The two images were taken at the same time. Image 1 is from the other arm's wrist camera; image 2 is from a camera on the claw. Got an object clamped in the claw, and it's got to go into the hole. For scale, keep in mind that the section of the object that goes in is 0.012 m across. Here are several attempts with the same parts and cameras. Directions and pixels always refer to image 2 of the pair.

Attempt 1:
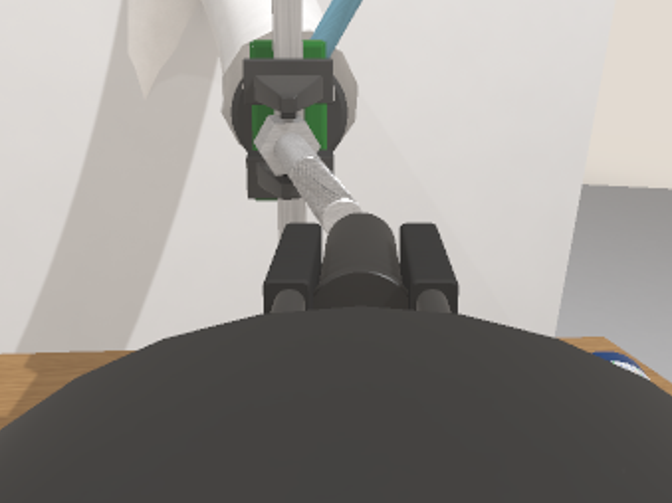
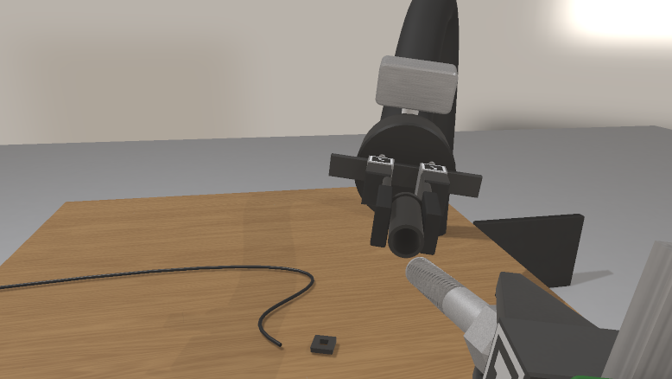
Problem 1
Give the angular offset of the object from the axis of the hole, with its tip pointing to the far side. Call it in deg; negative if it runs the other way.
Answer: 6
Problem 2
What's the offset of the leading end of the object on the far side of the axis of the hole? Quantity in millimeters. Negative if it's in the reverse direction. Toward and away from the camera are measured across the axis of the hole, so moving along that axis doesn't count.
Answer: 1.5
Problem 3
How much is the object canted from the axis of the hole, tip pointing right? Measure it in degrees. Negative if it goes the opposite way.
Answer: -21
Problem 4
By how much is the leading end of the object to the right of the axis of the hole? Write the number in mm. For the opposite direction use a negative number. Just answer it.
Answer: 4.7
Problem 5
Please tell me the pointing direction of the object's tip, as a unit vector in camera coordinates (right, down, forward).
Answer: [-0.26, -0.23, 0.94]

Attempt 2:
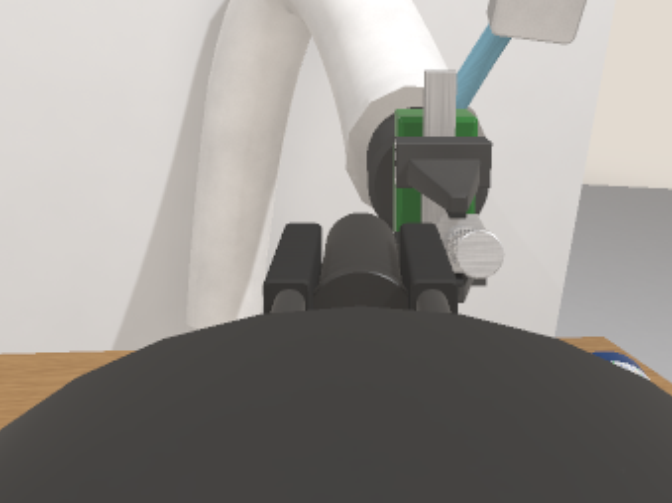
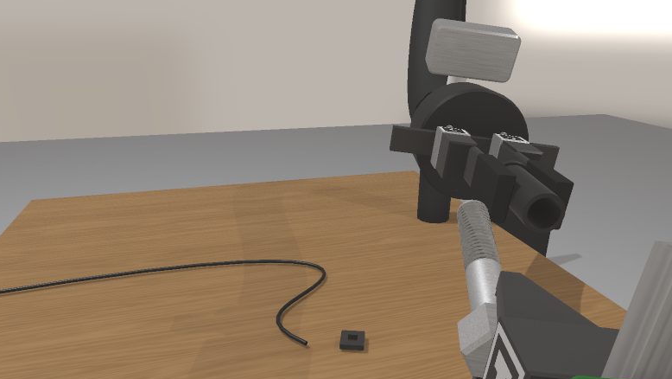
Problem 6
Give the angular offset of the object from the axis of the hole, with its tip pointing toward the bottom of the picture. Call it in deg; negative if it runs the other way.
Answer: -14
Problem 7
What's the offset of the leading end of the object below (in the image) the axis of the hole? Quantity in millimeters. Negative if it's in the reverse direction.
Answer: -1.1
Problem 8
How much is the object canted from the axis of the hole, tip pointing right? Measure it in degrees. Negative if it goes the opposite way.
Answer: 5
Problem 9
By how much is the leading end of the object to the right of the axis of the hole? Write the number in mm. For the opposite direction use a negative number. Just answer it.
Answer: -28.6
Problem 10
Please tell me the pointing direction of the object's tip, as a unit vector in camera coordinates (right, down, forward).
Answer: [0.09, -0.59, 0.80]
